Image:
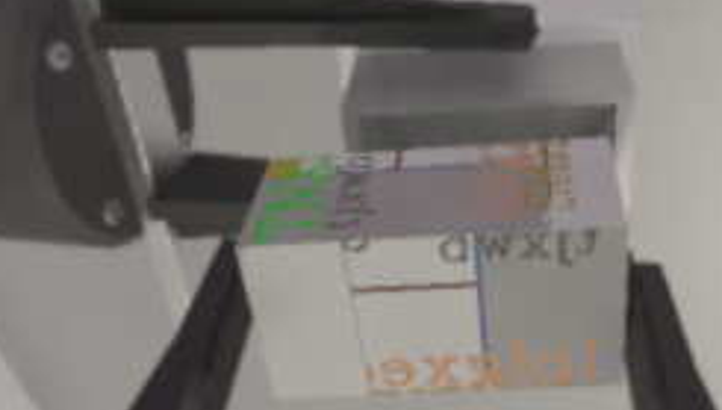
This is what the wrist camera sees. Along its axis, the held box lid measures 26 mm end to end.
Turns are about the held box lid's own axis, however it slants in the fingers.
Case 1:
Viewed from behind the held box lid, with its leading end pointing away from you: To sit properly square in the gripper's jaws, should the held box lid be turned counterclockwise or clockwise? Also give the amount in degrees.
Clockwise, 8°
